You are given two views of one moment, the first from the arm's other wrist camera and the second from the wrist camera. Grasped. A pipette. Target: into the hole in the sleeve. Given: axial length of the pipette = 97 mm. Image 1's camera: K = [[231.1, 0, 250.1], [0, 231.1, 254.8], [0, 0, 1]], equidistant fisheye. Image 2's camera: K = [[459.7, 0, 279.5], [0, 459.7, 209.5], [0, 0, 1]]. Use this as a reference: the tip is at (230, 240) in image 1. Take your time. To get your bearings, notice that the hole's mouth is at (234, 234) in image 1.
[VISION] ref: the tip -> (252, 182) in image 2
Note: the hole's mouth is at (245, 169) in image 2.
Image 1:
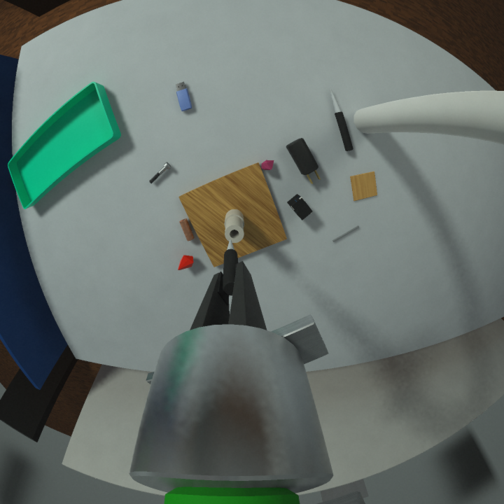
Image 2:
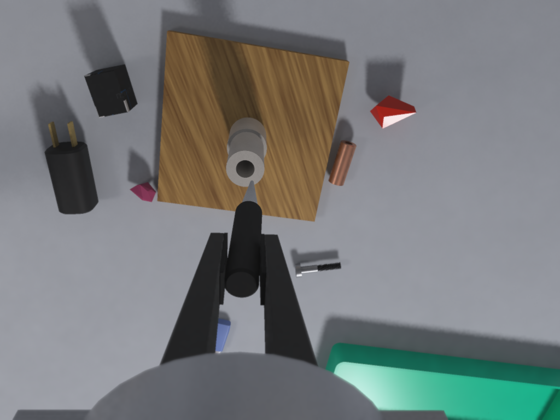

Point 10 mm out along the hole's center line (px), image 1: (234, 237)
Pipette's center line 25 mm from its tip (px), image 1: (230, 249)
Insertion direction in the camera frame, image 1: [-0.06, -0.42, 0.91]
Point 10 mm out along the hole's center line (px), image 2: (244, 175)
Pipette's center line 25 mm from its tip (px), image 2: (250, 200)
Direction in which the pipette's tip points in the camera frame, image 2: [-0.02, -0.42, 0.91]
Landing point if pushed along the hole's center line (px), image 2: (252, 171)
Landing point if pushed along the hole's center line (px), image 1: (230, 235)

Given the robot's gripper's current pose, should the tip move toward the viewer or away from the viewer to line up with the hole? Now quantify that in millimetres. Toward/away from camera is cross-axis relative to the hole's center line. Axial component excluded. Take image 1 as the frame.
Toward, 1.2 mm

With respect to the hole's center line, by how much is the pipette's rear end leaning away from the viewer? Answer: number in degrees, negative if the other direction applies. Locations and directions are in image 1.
-1

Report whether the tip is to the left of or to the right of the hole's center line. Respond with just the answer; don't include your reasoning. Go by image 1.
Left
